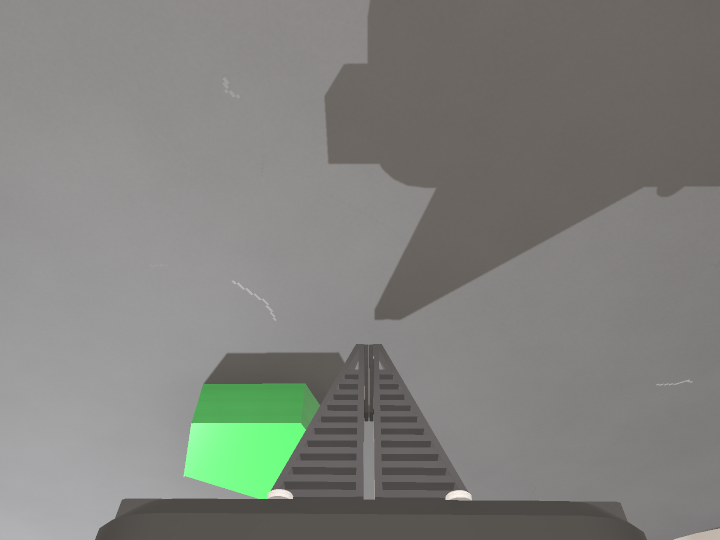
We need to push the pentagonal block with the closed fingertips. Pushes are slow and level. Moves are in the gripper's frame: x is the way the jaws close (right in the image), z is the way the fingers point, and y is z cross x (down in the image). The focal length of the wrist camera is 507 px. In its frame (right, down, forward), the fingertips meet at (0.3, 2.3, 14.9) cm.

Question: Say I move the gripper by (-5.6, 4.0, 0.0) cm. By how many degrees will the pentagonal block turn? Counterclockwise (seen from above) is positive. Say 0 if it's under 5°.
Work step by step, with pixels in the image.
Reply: The push goes from (368, 349) to (207, 425).
In the image, it goes mostly left.
The center of mass is at (261, 442).
The push's line passes above the center of mass.
Pushing left, above the center of mass, turns it counterclockwise.
Answer: 21

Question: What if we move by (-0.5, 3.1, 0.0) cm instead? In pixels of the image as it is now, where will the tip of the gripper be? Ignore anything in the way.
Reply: (352, 410)
